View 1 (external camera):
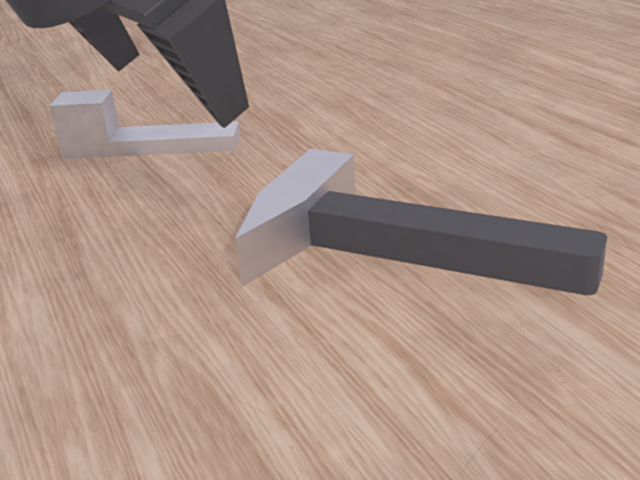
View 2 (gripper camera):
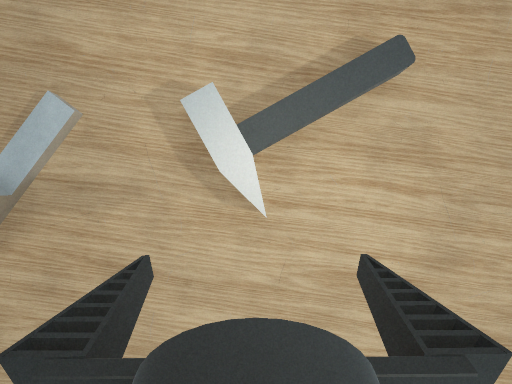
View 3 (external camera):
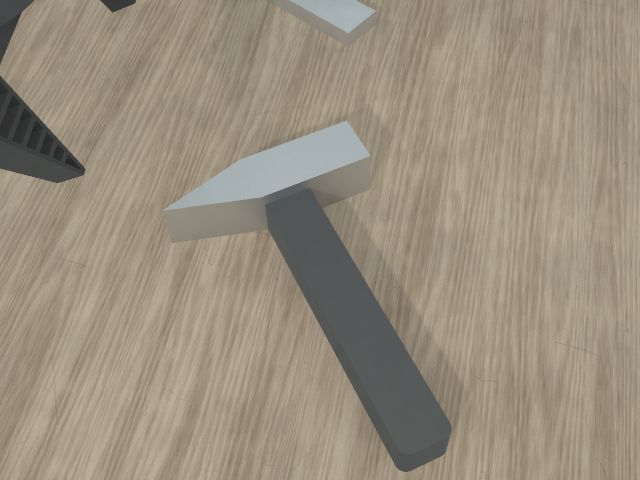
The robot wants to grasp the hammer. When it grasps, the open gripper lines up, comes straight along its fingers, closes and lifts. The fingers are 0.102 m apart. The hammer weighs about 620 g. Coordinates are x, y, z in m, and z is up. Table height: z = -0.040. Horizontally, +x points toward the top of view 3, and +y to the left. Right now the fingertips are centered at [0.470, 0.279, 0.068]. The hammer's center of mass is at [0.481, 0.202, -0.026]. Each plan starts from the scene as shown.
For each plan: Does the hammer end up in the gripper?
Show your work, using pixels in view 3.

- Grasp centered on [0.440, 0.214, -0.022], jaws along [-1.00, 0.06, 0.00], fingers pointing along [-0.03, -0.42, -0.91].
Open fingertips: [252, 341] and [273, 175]
Their height above the table: 0.018 m
Way in: a finger hits the hammer at [249, 161].
Answer: No.

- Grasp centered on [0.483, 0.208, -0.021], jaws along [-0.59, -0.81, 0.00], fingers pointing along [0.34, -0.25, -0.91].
Open fingertips: [204, 145] and [355, 229]
Their height above the table: 0.019 m
Way in: clear.
The fingers overlap it by 0.013 m from their tips.
They meet a corner or a slope.
That's too steep for friction to hold.
Answer: No.

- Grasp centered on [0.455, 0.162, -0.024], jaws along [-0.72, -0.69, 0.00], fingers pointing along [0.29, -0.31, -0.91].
Open fingertips: [298, 176] and [440, 289]
Their height above the table: 0.016 m
Way in: a finger hits the hammer at [279, 175].
Answer: No.

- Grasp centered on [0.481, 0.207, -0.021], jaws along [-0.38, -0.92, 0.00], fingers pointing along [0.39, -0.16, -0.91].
Open fingertips: [194, 162] and [369, 216]
Their height above the table: 0.019 m
Way in: clear.
The fingers overlap it by 0.014 m from their tips.
They meet a corner or a slope.
That's too steep for friction to hold.
Answer: No.

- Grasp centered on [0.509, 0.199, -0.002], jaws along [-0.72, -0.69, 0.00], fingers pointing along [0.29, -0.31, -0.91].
Open fingertips: [231, 78] and [361, 177]
Their height above the table: 0.038 m
Way in: clear.
Between the pads: nothing. They close 0.007 m short of it.
Answer: No.
